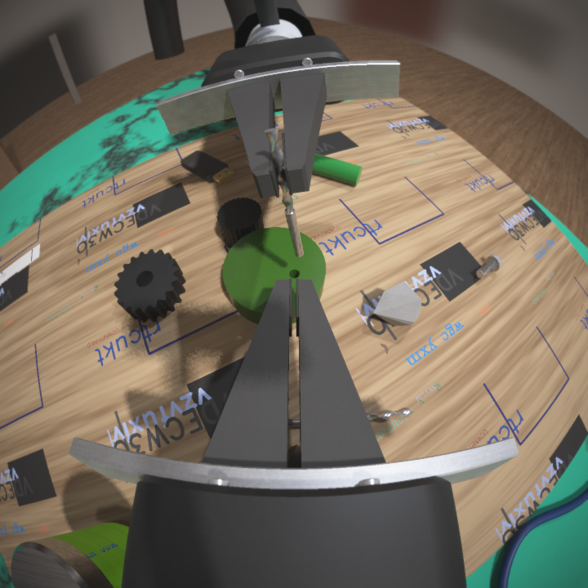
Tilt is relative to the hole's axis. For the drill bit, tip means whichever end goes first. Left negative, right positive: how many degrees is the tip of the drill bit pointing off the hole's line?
8°
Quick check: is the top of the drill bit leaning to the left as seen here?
Yes.
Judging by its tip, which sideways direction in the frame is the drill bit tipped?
Right
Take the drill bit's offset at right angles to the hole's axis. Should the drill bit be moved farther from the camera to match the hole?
Yes
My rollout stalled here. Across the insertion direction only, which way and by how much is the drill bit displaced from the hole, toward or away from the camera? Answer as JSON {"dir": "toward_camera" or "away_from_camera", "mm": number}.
{"dir": "toward_camera", "mm": 4}
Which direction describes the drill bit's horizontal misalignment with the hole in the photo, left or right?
Right
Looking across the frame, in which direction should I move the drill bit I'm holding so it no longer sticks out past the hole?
To the left.
